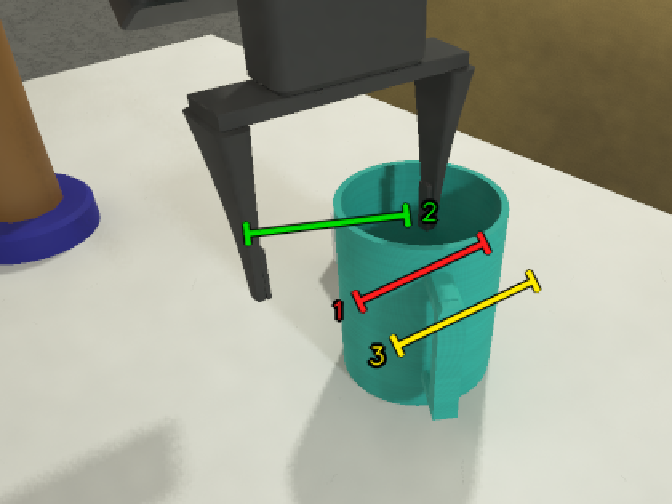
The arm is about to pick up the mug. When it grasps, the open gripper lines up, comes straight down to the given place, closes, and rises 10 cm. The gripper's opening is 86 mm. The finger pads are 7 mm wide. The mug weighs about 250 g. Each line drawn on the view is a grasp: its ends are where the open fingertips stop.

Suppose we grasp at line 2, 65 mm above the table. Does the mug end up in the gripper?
No
